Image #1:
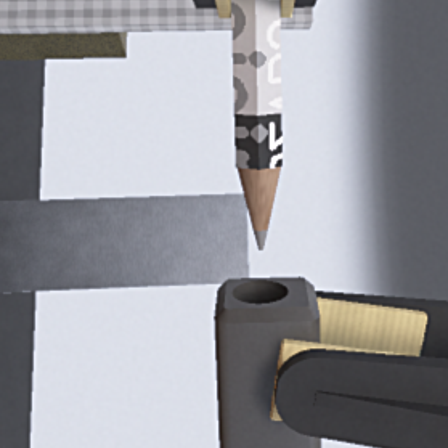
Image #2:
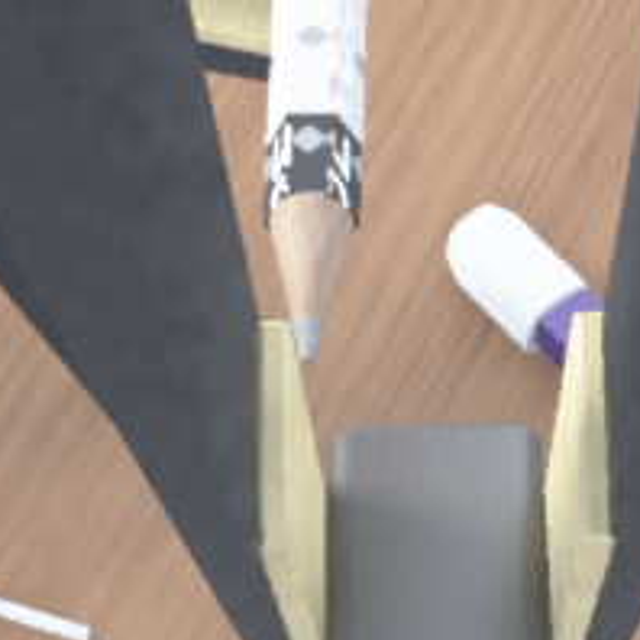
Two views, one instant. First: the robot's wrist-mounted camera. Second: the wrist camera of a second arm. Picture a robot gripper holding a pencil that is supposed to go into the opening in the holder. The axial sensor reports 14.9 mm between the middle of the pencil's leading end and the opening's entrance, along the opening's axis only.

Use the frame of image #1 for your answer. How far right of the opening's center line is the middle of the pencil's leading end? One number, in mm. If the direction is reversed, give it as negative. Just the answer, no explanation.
0.4
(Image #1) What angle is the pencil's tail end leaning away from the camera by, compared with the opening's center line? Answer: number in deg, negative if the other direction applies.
1
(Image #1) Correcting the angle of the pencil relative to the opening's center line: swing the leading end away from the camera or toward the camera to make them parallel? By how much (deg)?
Away, 1 degree
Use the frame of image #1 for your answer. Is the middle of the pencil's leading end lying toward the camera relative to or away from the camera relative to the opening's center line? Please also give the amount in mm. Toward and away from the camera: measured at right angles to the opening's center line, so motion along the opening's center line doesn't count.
Toward, 13.4 mm
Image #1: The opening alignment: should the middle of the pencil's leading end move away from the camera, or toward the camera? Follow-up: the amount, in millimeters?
Away, 13.4 mm
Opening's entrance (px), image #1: (260, 291)
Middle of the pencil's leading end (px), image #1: (260, 249)
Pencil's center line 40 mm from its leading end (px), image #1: (256, 51)
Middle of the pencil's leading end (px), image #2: (306, 362)
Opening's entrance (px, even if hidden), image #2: (436, 484)
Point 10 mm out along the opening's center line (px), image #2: (434, 400)
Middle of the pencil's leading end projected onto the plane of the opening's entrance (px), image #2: (305, 485)
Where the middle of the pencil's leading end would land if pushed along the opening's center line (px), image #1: (262, 318)
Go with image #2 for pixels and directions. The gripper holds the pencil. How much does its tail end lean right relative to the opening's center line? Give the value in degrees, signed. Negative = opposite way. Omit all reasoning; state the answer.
1
